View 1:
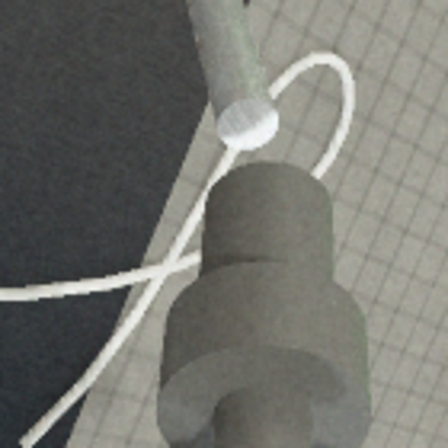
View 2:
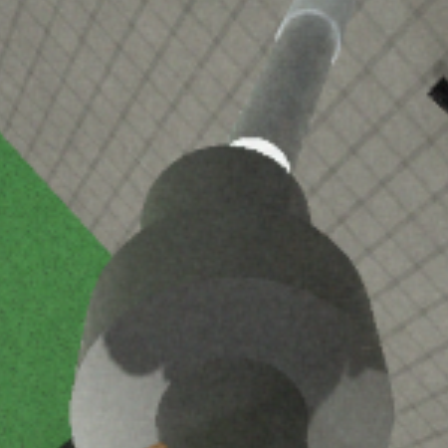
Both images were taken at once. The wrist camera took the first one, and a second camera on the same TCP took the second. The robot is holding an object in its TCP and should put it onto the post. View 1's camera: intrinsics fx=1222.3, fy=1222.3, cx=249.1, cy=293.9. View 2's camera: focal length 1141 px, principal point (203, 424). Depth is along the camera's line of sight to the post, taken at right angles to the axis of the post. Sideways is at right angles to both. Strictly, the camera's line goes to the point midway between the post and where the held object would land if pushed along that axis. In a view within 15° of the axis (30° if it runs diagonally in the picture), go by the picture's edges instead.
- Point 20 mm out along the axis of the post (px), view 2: (223, 243)
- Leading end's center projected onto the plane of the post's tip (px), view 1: (247, 132)
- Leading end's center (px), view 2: (225, 225)
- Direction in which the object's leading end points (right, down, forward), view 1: [0.03, -0.70, 0.71]
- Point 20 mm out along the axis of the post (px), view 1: (270, 207)
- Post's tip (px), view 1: (247, 124)

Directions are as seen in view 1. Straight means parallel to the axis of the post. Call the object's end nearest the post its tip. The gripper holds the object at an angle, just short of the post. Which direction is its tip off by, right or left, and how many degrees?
Right, 11 degrees

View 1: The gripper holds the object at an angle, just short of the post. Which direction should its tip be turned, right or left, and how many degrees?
Left, 11 degrees

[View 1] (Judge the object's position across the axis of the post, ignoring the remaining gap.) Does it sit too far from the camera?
Yes.

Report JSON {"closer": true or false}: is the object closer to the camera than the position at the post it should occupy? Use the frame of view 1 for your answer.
{"closer": false}
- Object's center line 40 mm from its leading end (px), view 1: (263, 424)
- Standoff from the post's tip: 19 mm
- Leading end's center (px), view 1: (268, 210)
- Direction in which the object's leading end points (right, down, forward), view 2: [0.00, -0.56, 0.83]
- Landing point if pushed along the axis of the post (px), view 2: (252, 163)
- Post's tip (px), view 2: (252, 175)
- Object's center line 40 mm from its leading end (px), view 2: (232, 428)

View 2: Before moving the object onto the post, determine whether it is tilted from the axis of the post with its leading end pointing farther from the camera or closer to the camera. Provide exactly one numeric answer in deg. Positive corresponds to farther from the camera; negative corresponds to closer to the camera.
4

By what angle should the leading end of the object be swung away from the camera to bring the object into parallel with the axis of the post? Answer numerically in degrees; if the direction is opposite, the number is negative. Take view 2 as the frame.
-4
